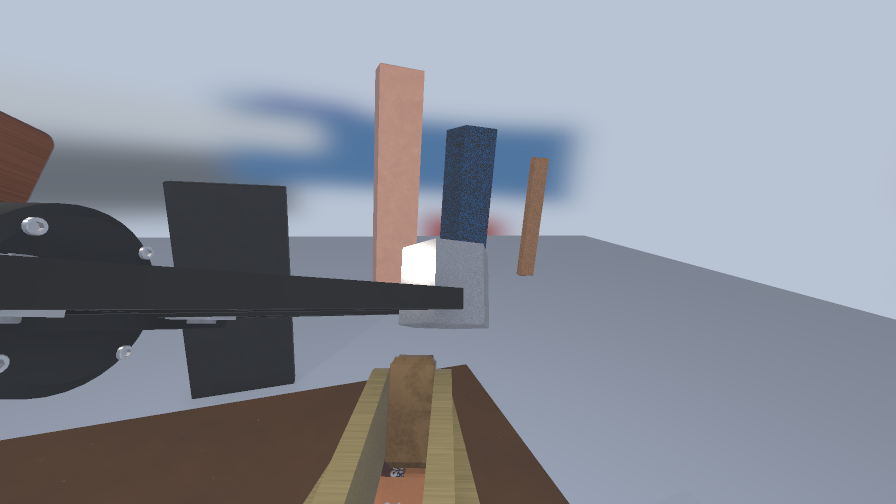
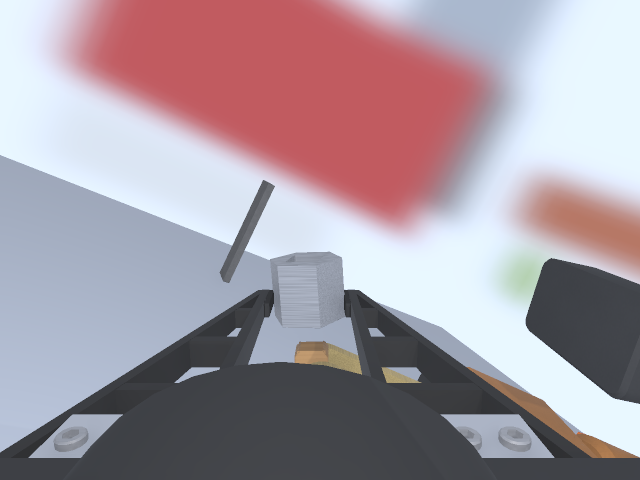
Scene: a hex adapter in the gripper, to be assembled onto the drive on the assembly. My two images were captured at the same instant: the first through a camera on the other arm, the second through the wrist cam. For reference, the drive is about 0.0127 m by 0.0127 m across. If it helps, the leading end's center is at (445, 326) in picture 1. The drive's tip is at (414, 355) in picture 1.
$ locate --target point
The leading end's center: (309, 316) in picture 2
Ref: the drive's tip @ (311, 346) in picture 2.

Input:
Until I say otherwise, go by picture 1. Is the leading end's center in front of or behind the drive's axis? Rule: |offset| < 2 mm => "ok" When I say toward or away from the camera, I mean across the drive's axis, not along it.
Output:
ok

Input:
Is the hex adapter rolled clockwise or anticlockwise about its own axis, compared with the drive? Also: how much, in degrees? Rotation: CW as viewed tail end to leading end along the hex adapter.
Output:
12° clockwise

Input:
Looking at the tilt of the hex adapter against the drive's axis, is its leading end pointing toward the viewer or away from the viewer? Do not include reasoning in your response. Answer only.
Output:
Toward

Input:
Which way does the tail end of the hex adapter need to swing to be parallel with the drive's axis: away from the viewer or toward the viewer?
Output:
Toward

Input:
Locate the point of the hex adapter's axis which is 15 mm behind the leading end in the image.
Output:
(446, 278)

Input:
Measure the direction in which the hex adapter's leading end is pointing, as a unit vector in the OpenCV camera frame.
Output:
[-0.02, 0.96, -0.28]

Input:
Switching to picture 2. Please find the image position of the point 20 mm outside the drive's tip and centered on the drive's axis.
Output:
(310, 295)

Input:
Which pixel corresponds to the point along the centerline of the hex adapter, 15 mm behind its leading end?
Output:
(306, 280)

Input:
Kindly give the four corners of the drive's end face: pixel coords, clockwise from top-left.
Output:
(299, 340), (325, 340), (325, 351), (297, 352)

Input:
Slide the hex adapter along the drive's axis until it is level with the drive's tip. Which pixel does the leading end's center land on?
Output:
(310, 337)

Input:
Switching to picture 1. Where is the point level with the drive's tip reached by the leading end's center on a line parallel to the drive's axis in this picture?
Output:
(445, 356)
